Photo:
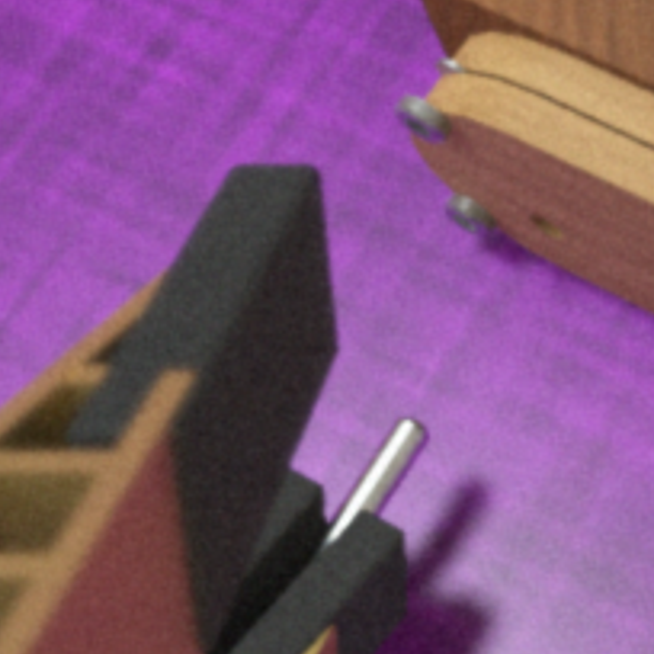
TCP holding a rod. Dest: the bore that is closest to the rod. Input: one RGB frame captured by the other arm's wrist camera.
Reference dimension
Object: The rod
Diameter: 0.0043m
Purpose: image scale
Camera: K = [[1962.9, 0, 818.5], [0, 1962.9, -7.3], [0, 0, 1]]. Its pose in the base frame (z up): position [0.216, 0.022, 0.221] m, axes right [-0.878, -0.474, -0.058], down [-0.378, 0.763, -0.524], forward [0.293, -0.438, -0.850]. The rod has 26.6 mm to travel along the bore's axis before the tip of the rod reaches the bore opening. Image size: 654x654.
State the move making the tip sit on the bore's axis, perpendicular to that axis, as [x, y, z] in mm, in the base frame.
[0.0, 0.0, 0.0]
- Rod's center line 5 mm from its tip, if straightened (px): [391, 462]
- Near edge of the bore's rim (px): [549, 222]
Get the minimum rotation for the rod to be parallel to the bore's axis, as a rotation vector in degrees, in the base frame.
[0, 0, 0]
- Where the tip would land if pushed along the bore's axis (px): [546, 226]
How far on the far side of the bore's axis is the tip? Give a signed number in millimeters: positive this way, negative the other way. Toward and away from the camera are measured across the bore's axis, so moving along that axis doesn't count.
0
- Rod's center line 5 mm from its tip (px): [391, 462]
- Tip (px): [417, 423]
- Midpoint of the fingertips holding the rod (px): [345, 537]
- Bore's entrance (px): [546, 226]
